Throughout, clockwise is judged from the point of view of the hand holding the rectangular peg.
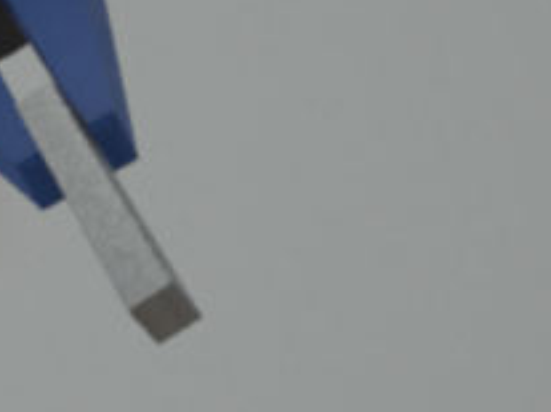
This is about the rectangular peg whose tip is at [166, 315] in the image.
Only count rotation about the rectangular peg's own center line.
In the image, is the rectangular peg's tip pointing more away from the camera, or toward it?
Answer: Toward
